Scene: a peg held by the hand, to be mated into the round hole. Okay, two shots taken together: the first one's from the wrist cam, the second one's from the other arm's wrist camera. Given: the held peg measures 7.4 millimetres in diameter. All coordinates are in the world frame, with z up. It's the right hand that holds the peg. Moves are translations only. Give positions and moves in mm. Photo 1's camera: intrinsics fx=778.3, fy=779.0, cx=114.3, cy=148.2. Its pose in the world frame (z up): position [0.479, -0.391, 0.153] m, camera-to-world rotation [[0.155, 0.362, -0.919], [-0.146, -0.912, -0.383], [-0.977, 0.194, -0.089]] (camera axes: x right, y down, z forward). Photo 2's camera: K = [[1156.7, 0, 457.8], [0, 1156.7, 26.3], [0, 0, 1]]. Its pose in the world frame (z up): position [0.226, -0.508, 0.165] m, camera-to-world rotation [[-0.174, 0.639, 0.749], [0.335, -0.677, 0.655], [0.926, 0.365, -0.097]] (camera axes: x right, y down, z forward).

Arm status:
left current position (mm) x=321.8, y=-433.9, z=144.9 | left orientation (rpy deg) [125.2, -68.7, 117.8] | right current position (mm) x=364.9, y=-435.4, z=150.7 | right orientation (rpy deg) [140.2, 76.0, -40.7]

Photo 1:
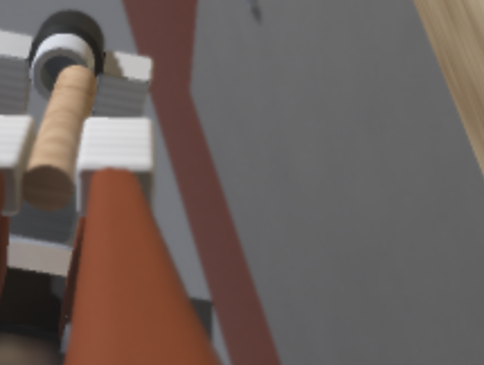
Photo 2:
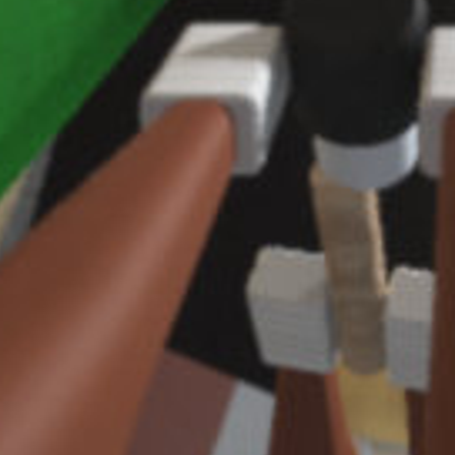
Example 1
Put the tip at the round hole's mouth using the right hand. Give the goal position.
x=359.2, y=-434.9, z=153.1
